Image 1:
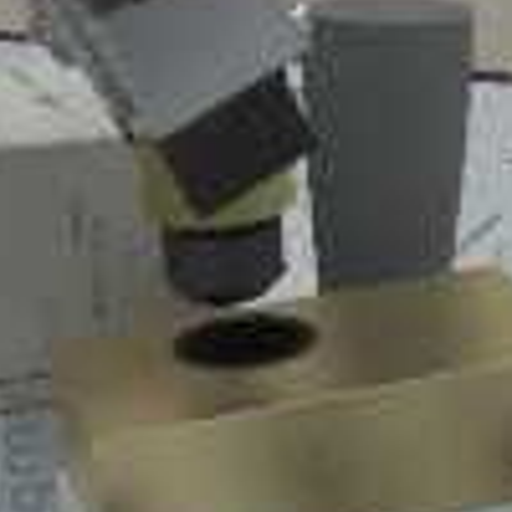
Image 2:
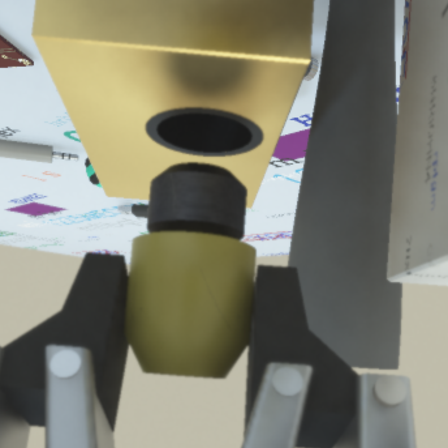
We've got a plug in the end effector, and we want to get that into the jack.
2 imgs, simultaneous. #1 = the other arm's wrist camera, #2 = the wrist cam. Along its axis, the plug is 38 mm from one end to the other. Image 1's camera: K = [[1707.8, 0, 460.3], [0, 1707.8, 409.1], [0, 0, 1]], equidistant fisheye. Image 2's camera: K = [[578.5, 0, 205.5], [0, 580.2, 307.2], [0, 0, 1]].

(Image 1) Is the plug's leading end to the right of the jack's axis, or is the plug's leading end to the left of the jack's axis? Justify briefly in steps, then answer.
Tip at (227, 290), jack at (245, 341)
Gap along the axis ≈ 8.8 mm
Pushed straight in, it lands at (232, 344)
Its miss has a component of 13.0 px to the left
Scale that way ≈ 6.47 px/mm
Offset = 13.0 / 6.47 = 2.0 mm
=> left
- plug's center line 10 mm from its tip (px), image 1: (221, 228)
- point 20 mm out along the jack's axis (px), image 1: (234, 218)
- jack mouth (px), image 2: (204, 134)
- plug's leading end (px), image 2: (200, 174)
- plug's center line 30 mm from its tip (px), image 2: (187, 333)
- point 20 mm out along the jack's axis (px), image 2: (196, 235)
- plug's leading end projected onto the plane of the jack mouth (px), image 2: (203, 129)
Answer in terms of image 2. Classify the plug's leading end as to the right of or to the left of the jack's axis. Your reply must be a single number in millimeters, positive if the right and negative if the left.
-0.2
